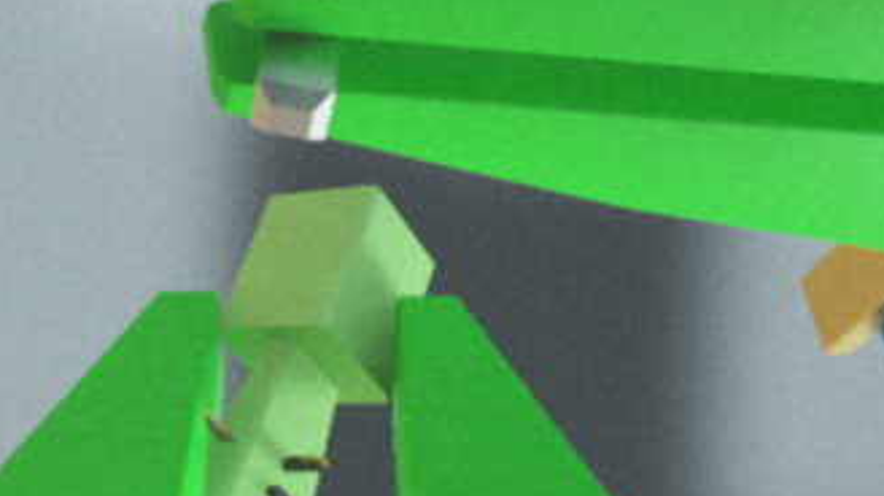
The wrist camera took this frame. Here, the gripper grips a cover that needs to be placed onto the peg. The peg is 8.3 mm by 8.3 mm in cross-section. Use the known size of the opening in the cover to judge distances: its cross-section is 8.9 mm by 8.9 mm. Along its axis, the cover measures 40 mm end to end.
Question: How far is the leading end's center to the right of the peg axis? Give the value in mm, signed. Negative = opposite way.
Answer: 7.9

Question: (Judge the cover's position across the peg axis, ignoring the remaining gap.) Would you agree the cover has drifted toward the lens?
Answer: Yes

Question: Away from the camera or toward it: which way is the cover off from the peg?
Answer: toward

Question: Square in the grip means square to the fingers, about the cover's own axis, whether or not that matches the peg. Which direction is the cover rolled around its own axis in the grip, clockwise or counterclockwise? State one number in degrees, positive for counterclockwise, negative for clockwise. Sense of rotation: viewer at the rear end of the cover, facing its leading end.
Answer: 31

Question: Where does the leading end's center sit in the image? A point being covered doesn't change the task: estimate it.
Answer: [352, 230]

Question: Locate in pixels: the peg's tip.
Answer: [289, 122]

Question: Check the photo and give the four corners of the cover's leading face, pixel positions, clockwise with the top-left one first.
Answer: [267, 194], [377, 182], [437, 265], [330, 272]

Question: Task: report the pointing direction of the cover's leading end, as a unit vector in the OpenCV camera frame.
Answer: [0.29, -0.82, 0.49]

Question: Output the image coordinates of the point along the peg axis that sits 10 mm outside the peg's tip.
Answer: [277, 198]

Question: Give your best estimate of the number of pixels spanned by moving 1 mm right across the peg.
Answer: 9.3

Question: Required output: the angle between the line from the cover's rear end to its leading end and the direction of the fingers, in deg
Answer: 37

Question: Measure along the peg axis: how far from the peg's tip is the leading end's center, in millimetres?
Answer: 17.3 mm

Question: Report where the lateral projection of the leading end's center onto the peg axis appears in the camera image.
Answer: [268, 256]

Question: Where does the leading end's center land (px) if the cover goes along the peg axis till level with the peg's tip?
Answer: [369, 91]

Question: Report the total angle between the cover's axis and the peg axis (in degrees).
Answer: 11
